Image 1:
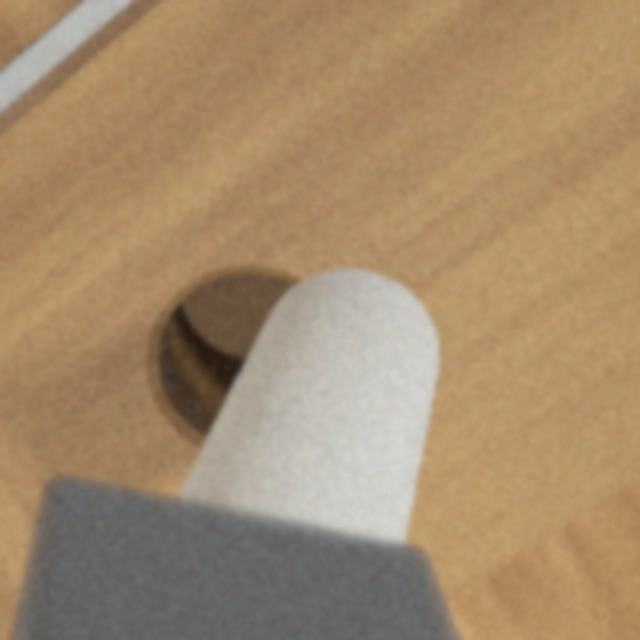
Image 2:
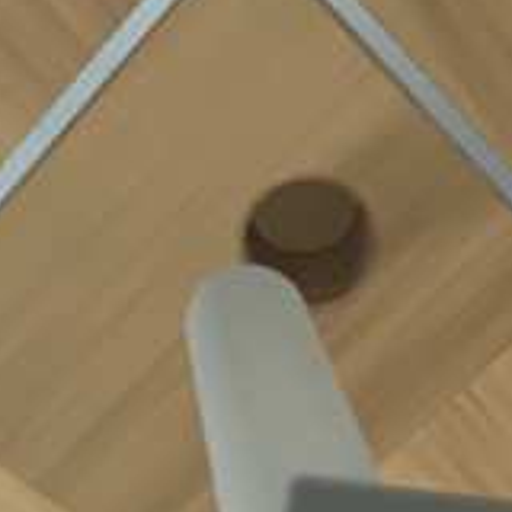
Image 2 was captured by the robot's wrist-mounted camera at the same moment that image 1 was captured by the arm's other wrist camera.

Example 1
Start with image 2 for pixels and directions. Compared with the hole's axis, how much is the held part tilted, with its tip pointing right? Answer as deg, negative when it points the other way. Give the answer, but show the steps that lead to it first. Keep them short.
Tip at (247, 323)
30 mm back along its center line: (280, 432)
If it were straight, that would be at (245, 430)
The difference has a component of 34.9 px right
At about 10.16 px/mm, that's 34.9 / 10.16 = 3.4 mm
Its rear end leans asin(3.4 / 30) = 7° that way, so its tip points left
Answer: -7
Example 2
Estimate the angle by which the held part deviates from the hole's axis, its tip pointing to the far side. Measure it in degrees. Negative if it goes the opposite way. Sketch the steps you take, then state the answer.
Tip at (247, 323)
30 mm back along its center line: (280, 432)
If it were straight, that would be at (245, 430)
The difference has a component of 4.5 px to the far side
At about 9.2 px/mm, that's 4.5 / 9.2 = 0.5 mm
Its rear end leans asin(0.5 / 30) = 1° that way, so its tip points to the near side
Answer: -1
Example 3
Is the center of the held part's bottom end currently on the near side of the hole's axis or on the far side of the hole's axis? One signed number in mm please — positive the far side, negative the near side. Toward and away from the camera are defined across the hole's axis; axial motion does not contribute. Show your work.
Image 2: tip at (247, 323), hole at (308, 246)
Image 1: tip at (348, 356), hole at (248, 365)
Let g be the gap along the axis, d the offset away from image 2's camera, and s the offset to the right in image 2
s ≈ -8.1 mm
In image 2 it looks 8.1 mm out along the axis: 0.29 g + 0.95 d + 0.09 s = 8.1
In image 1 it looks -1.7 mm out along the axis: 0.34 g - 0.94 d + 0.01 s = -1.7
Solving: g = 11.4 mm, d = 5.8 mm
Answer: 5.8
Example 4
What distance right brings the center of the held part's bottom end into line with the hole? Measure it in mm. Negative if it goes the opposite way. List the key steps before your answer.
Tip at (247, 323), hole at (308, 246)
Gap along the axis ≈ 11.5 mm
Pushed straight in, it lands at (247, 292)
Its miss has a component of 63.7 px left
Scale that way ≈ 7.85 px/mm
Offset = 63.7 / 7.85 = 8.1 mm
Answer: 8.1
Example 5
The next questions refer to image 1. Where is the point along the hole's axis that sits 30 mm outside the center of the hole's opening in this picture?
(231, 502)
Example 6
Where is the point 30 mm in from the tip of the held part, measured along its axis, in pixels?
(301, 493)
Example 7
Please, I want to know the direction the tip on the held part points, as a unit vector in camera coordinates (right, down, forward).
[0.20, -0.42, 0.89]
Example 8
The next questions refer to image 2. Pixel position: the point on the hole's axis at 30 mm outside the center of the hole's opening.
(320, 329)
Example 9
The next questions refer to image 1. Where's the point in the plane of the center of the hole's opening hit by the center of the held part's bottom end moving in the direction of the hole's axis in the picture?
(347, 312)
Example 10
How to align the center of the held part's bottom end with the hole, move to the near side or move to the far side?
far side
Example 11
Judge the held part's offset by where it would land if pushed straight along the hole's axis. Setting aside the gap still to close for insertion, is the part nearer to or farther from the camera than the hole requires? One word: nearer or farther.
nearer
